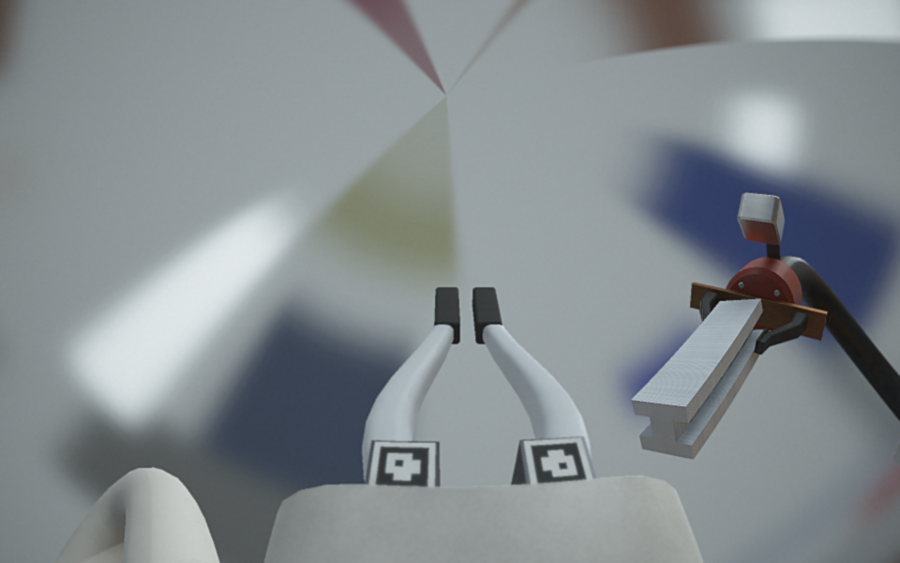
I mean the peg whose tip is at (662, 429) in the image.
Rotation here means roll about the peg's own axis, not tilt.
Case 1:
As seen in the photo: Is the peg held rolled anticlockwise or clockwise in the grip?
anticlockwise
